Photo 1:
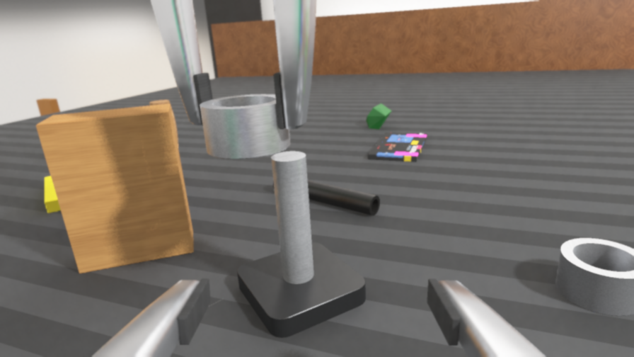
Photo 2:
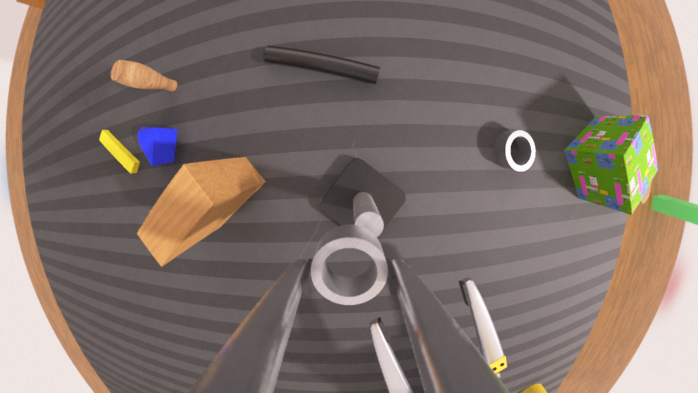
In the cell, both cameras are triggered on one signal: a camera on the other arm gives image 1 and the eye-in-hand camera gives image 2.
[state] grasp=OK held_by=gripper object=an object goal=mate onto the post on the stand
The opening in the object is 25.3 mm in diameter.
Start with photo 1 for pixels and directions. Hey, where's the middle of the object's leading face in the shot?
(249, 146)

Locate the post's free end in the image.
(288, 156)

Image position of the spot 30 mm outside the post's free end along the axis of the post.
(282, 87)

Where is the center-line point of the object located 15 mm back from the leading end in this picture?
(245, 111)

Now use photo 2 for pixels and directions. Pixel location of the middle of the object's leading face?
(349, 256)

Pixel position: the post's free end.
(369, 225)

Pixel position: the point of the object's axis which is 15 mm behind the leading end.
(349, 269)

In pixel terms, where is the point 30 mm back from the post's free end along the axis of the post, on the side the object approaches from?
(374, 247)

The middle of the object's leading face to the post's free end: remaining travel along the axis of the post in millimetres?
8 mm

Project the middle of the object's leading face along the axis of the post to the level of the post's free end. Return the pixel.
(349, 250)

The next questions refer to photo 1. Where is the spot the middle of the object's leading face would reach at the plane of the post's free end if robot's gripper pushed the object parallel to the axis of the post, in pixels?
(251, 164)

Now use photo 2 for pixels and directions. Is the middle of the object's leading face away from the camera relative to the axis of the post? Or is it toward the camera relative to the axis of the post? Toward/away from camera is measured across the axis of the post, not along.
away

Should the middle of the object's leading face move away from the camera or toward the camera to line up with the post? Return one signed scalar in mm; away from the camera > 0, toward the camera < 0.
-13

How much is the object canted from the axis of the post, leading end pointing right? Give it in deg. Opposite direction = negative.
0

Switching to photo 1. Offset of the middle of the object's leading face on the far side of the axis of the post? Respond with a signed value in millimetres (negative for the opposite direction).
-7

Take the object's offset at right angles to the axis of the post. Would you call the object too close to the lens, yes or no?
Yes
